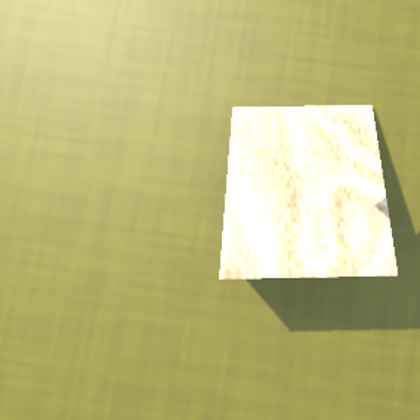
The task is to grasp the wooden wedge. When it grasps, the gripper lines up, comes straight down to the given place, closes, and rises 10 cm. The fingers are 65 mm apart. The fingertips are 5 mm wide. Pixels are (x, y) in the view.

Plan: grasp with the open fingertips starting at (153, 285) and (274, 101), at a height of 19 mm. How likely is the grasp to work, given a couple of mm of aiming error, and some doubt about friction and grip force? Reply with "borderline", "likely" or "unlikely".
unlikely
